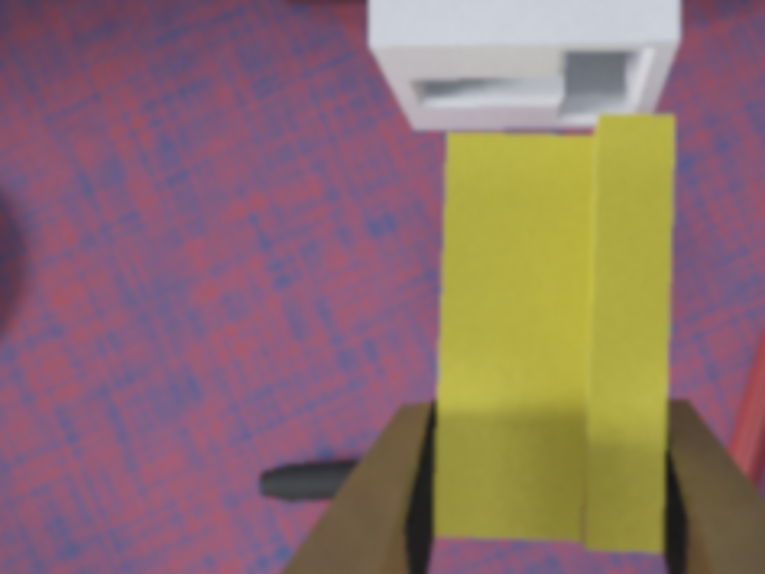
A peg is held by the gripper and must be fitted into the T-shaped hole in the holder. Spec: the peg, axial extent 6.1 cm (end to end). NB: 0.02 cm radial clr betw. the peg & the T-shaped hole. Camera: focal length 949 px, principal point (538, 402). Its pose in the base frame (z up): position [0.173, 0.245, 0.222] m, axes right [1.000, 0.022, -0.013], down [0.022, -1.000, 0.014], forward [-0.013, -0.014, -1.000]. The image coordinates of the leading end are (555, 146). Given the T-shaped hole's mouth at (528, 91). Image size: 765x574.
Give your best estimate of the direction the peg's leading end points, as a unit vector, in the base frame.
[0.01, 1.00, -0.05]
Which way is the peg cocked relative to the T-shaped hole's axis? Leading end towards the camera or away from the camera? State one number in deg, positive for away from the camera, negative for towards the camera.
3
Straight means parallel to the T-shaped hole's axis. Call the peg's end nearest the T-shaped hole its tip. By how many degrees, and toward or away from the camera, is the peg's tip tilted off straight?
3 degrees, away from the camera.
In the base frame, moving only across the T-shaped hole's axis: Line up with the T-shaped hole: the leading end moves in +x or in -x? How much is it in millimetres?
-x, 4.2 mm
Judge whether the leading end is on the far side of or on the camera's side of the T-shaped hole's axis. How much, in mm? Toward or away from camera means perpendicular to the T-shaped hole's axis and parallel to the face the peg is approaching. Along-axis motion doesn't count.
far side, 2.0 mm
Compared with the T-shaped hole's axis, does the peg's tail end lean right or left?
left
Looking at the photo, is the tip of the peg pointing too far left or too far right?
It's pointing too far right.
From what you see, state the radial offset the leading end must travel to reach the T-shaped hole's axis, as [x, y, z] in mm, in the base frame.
[-4.2, -0.2, 2.0]
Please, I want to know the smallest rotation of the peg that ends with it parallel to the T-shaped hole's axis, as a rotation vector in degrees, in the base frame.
[3, 0, 3]
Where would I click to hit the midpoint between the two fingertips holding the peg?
(545, 441)
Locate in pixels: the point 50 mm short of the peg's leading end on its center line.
(545, 464)
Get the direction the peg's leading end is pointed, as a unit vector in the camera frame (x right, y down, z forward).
[0.03, -1.00, 0.03]
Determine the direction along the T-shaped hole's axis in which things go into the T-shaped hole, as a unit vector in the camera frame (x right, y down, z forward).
[-0.01, -1.00, -0.01]
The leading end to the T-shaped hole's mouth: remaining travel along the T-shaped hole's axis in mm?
8.1 mm
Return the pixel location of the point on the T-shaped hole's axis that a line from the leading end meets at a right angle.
(528, 144)
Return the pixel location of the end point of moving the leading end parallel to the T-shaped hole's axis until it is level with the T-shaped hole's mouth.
(555, 95)
